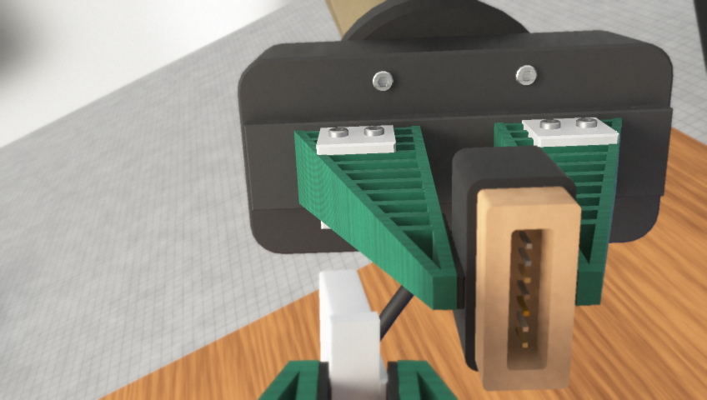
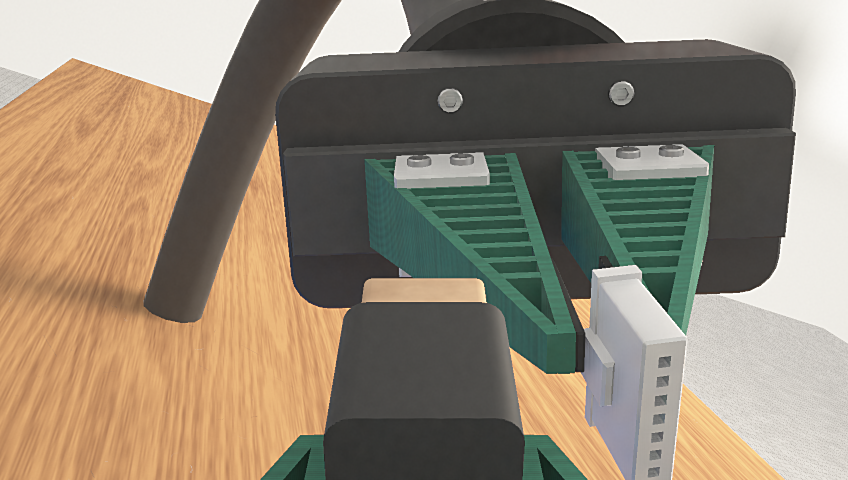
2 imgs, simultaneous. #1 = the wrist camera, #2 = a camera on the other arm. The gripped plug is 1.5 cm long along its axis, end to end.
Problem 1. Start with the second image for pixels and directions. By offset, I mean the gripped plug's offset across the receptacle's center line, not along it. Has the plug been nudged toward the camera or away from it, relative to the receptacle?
Away from it

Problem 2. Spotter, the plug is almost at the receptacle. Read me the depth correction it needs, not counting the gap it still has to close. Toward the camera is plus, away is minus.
+9.9 mm

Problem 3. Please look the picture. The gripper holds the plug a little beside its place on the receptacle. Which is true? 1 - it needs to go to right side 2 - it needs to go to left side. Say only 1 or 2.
2

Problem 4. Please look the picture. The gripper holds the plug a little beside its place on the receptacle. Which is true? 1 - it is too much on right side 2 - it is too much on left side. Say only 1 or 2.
1

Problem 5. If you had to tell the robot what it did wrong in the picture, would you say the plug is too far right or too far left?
I'd say it's too far right.

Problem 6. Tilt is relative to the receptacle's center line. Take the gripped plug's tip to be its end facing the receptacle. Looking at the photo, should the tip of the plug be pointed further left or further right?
It should be pointed further left.

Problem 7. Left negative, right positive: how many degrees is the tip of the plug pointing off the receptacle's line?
9°
